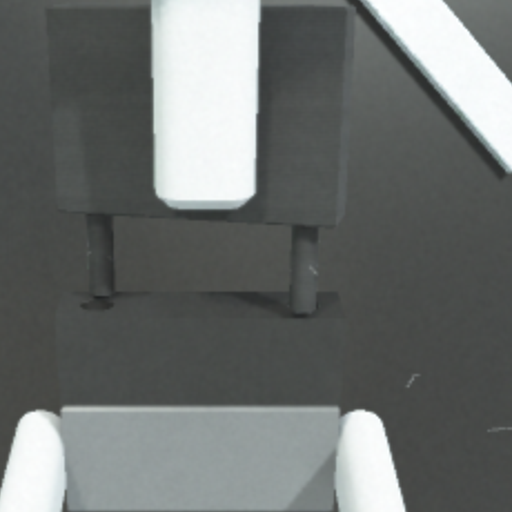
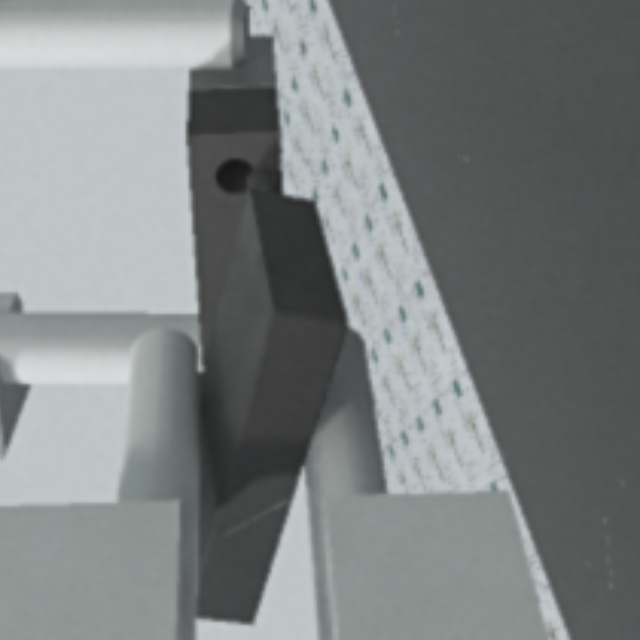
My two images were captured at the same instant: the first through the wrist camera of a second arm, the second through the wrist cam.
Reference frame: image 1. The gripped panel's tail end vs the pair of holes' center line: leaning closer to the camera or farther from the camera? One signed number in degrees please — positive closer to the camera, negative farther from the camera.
-4.1

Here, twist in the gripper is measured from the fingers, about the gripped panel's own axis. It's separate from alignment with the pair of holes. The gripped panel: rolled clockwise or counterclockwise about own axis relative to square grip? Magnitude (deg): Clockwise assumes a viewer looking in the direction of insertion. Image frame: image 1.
Clockwise, 14.8°

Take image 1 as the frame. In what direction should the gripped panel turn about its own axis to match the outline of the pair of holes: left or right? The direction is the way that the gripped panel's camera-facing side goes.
Right

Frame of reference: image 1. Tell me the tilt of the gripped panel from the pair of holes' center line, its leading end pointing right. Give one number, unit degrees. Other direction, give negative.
+0.2

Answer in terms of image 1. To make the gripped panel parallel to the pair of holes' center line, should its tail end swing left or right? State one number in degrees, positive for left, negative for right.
-0.2

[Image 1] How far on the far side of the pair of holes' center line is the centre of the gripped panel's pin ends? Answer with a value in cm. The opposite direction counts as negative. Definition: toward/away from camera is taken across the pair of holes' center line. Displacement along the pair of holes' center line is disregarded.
-0.12

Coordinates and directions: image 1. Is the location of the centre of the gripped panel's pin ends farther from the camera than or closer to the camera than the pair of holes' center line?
Closer
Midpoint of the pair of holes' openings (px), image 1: (200, 304)
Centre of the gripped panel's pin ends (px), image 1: (200, 303)
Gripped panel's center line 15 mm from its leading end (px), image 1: (199, 212)
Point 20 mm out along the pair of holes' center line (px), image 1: (200, 184)
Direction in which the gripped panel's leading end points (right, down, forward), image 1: [0.00, 0.91, 0.42]
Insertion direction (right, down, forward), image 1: [0.00, 0.87, 0.49]
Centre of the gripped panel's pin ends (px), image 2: (233, 288)
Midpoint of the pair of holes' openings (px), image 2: (241, 285)
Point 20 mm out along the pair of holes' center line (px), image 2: (242, 362)
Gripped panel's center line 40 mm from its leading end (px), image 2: (258, 454)
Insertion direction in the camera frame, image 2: [-0.03, -0.55, 0.84]
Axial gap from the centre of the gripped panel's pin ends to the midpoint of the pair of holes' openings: 0.06 cm
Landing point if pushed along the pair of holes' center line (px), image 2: (233, 285)
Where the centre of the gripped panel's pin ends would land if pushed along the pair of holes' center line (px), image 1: (200, 307)

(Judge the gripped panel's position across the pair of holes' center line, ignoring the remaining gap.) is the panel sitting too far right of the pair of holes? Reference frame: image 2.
no
